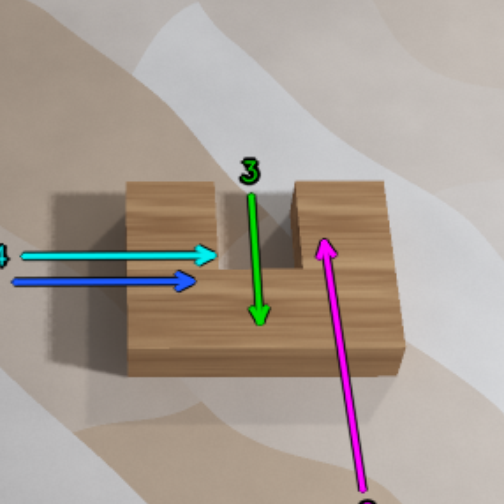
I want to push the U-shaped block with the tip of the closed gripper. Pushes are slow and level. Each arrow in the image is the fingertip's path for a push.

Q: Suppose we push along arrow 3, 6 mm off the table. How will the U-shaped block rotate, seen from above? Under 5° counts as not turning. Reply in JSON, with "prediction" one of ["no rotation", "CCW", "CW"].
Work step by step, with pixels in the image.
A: The push goes from (251, 195) to (260, 322).
In the image, it goes mostly down.
The center of mass is at (258, 284). Projected to the push's height, it's at (257, 290).
The push's line passes through the center of mass.
Pushing down, through the center of mass, slides it with almost no turn.
Answer: {"prediction": "no rotation"}
